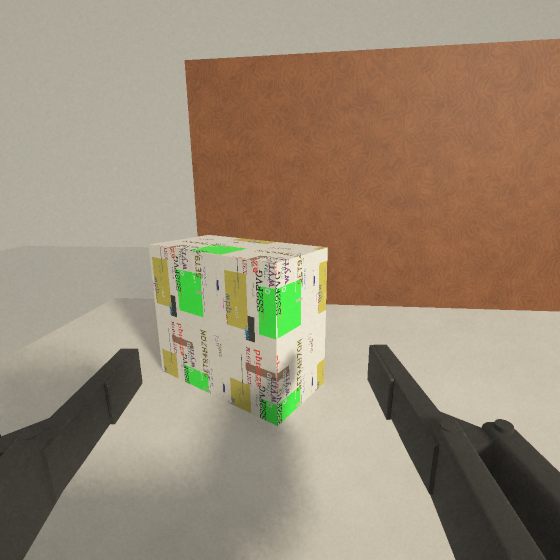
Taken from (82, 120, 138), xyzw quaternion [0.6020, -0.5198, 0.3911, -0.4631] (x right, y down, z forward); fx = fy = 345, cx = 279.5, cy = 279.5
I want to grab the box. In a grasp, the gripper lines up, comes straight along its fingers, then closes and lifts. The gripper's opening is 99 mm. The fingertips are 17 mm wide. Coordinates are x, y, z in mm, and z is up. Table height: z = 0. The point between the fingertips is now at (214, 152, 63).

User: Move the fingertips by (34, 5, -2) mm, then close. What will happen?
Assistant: The fingers miss it, and close on air.
